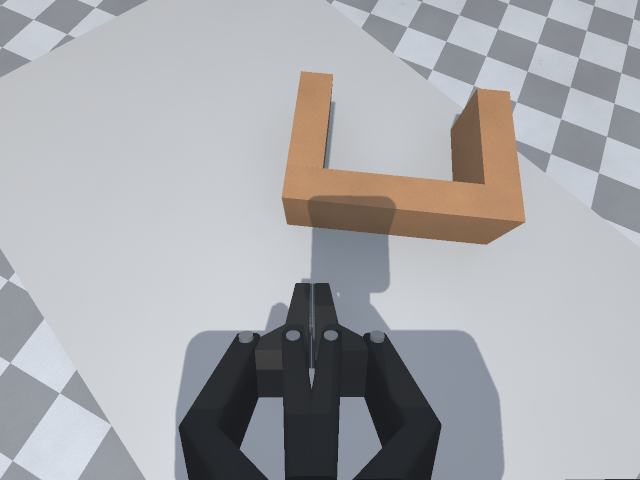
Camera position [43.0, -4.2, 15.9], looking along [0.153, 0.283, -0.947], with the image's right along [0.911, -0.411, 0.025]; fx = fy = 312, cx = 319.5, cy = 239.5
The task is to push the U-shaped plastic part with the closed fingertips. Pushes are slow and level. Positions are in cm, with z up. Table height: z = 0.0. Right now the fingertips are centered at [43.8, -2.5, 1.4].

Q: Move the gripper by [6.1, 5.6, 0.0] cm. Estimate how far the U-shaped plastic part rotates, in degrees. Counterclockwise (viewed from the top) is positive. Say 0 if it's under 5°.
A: -20
